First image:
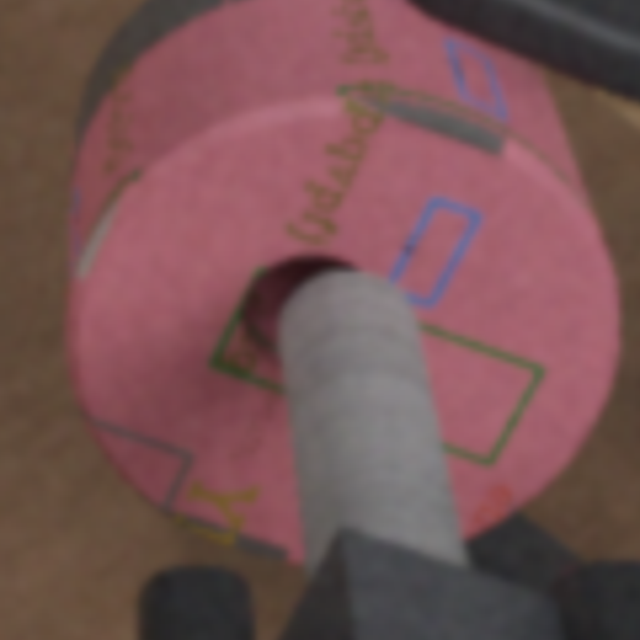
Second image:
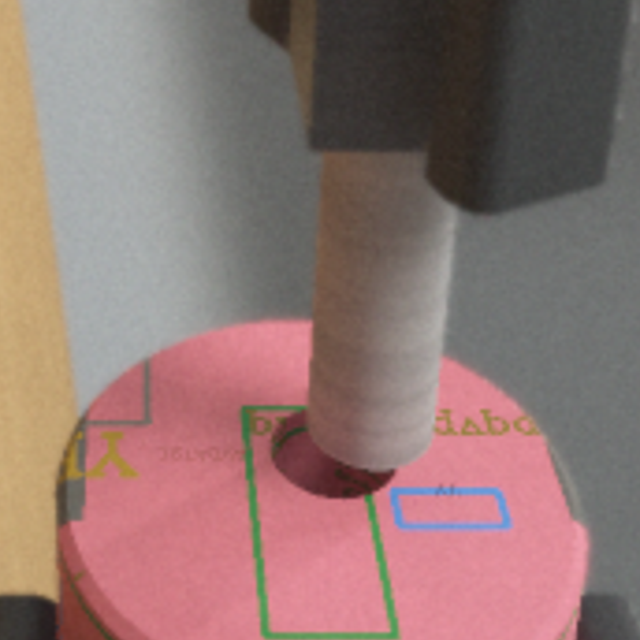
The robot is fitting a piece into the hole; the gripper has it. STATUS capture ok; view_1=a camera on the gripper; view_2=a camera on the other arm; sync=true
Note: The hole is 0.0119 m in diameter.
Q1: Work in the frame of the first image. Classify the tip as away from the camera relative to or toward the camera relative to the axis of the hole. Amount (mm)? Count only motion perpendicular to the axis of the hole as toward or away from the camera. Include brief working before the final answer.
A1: The first image: tip at (348,330), hole at (310,313)
The second image: tip at (369,423), hole at (334,450)
Let g be the gap along the axis, d the offset away from the first image's camera, and s the offset to the right in the first image
s ≈ 2.9 mm
In the first image it looks 1.7 mm out along the axis: 0.6 g + 0.8 d - 0.01 s = 1.7
In the second image it looks 2.7 mm out along the axis: 0.73 g - 0.45 d - 0.51 s = 2.7
Solving: g = 4.8 mm, d = -1.5 mm
Answer: Toward, 1.5 mm
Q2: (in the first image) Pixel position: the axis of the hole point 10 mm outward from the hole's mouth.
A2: (321,392)
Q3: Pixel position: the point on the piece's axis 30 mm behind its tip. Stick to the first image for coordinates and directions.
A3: (393,607)
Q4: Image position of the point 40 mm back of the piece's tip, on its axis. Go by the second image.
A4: (401,31)
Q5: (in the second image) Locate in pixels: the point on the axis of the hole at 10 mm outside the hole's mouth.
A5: (340,364)
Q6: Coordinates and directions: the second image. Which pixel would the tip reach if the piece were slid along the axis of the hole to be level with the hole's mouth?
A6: (366,464)
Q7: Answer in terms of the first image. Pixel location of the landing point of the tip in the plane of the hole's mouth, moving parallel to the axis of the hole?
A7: (342,294)
